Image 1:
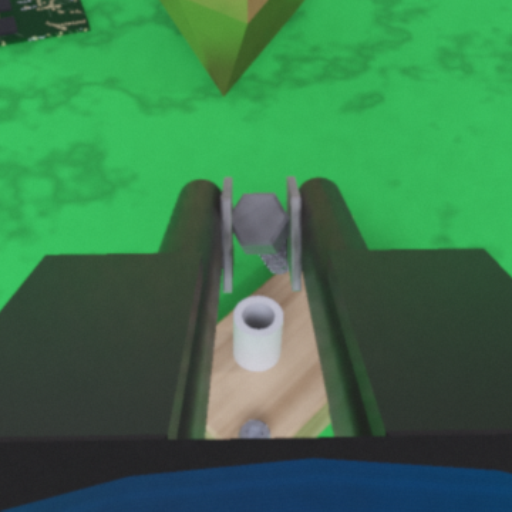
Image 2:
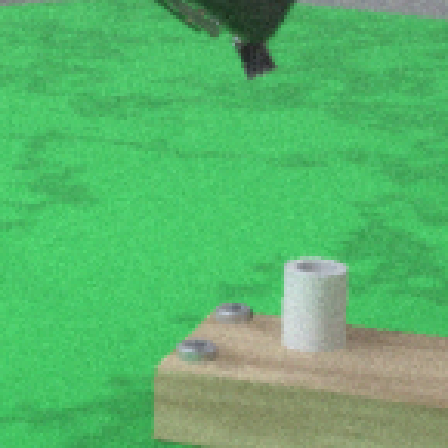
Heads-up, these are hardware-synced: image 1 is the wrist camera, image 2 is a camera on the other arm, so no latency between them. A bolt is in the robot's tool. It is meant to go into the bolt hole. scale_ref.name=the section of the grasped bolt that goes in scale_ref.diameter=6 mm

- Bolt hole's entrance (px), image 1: [258, 316]
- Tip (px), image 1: [280, 259]
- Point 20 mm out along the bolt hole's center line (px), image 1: [261, 257]
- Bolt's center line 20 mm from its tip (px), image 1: [260, 223]
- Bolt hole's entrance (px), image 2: [316, 266]
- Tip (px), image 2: [262, 73]
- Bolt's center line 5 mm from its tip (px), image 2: [250, 46]
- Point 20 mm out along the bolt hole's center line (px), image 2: [319, 153]
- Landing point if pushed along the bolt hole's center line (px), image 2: [256, 279]
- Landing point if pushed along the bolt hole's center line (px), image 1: [273, 366]
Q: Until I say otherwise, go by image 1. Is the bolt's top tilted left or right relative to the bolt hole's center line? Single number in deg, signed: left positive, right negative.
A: 12
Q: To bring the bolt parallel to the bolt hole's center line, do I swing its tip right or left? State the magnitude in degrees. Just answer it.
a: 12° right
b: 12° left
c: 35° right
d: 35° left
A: b
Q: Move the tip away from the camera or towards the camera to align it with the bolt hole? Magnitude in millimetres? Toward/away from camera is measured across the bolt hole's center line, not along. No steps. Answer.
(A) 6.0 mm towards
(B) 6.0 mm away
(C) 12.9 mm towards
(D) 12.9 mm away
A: D
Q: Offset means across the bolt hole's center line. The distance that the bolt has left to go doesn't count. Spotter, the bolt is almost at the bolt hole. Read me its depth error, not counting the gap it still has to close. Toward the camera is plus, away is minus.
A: +12.9 mm
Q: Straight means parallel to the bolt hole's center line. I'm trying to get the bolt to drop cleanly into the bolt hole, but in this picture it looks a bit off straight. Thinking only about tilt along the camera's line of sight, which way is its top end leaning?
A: Toward the camera
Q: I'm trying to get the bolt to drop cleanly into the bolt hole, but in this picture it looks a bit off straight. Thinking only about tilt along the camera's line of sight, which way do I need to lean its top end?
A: Away from the camera
